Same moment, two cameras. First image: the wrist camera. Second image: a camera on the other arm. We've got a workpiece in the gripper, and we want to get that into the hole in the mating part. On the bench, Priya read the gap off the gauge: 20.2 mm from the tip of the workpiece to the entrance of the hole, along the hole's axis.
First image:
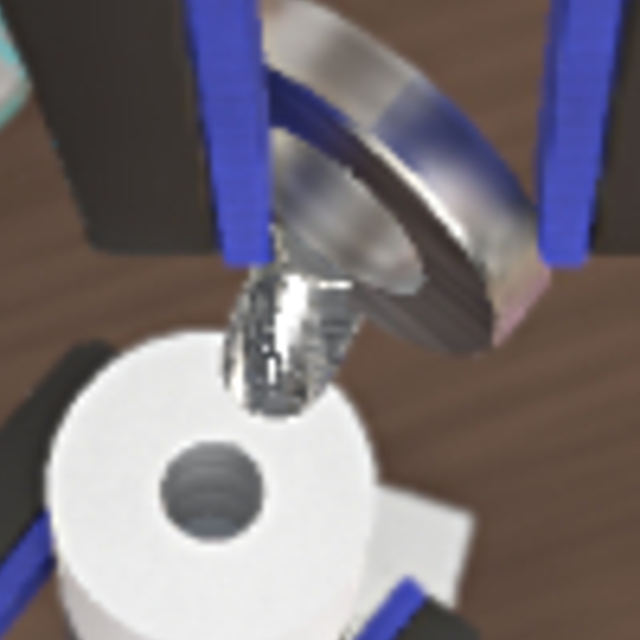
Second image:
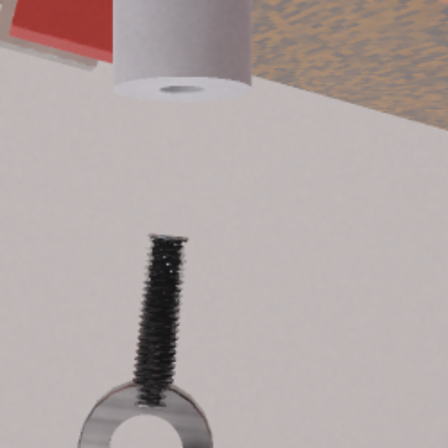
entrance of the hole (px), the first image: [212, 490]
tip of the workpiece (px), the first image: [274, 366]
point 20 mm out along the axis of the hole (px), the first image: [217, 379]
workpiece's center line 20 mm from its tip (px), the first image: [326, 248]
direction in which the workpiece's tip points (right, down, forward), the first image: [-0.16, 0.07, 0.98]
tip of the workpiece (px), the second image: [168, 235]
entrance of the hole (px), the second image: [182, 90]
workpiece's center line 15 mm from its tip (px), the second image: [157, 343]
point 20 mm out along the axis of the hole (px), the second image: [182, 234]
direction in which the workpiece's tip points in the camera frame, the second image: [0.10, -0.99, 0.09]
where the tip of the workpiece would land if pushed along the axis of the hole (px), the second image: [168, 93]
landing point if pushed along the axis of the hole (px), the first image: [263, 479]
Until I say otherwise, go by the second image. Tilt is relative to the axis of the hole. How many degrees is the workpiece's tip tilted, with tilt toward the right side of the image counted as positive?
6°
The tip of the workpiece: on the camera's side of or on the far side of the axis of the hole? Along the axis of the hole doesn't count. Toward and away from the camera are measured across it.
far side
